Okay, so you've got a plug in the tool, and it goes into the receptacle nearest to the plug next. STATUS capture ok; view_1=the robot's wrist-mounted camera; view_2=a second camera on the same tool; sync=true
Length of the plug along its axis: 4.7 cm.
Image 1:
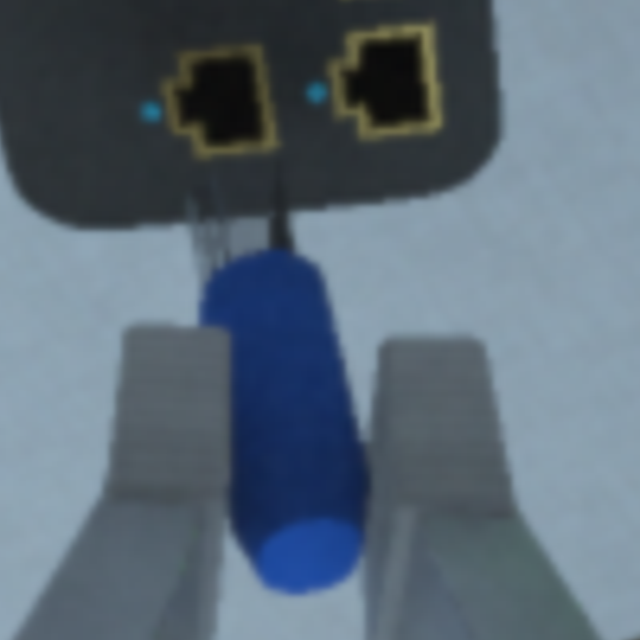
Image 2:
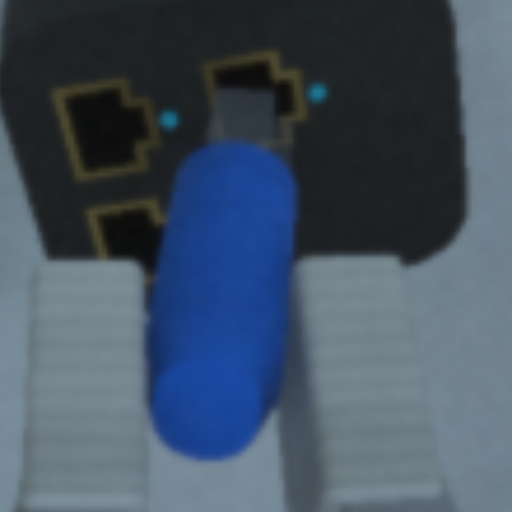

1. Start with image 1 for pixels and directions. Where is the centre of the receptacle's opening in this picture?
[228, 101]
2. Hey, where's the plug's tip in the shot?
[241, 200]
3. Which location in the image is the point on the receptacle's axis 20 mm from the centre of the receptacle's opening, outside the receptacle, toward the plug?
[224, 214]
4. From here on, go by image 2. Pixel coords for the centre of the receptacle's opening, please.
[248, 104]
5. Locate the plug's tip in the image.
[243, 133]
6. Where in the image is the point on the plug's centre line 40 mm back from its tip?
[213, 360]
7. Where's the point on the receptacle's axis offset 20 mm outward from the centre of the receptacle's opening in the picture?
[264, 207]
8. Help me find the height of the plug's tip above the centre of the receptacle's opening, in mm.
12.0 mm
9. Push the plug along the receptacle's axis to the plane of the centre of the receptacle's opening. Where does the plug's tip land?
[234, 75]
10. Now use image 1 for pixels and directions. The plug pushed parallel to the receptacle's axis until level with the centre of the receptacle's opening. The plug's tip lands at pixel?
[242, 133]
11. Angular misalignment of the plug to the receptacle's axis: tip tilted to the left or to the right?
Left
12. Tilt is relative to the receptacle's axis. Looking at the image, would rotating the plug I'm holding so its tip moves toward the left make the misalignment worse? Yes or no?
Yes
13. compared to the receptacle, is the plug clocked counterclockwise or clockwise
clockwise
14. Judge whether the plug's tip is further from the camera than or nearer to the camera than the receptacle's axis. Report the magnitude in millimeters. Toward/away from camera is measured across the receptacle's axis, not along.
Further, 4.4 mm
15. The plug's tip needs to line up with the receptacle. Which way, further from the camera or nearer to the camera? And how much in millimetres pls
Nearer, 4.4 mm
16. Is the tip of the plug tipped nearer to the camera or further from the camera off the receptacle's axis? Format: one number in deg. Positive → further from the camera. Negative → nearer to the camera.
-5.8
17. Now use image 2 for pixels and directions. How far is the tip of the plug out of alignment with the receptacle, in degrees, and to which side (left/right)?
7.8 degrees, right
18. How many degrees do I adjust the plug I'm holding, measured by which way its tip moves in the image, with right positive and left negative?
-7.8°
